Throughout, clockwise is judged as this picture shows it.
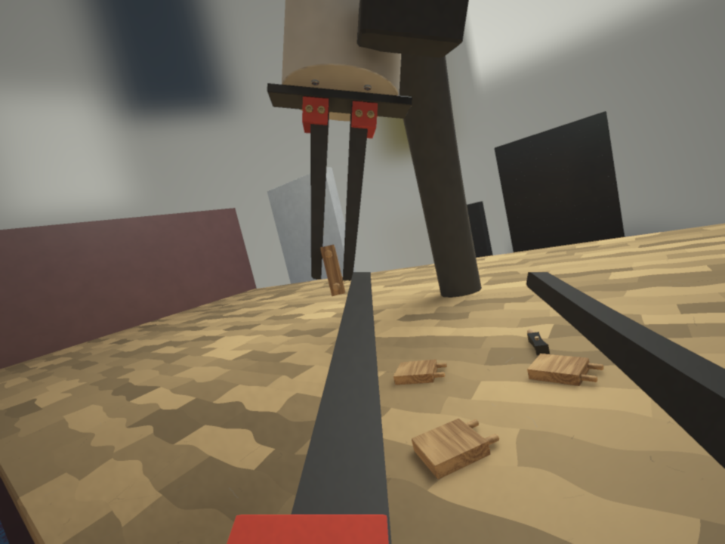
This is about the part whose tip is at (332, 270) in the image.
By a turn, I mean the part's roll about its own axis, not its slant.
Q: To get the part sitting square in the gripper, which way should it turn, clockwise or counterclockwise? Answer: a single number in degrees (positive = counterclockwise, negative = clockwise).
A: -16
